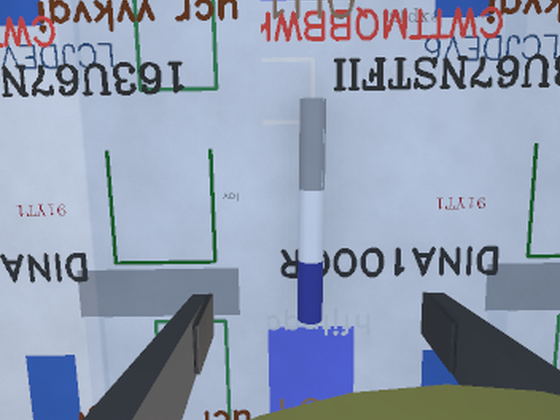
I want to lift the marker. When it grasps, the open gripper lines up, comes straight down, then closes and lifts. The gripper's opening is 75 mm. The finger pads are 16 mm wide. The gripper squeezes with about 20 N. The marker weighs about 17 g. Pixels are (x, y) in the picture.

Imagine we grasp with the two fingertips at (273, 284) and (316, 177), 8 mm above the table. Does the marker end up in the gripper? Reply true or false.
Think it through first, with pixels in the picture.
Way in: a finger hits the marker at (312, 173).
Answer: false
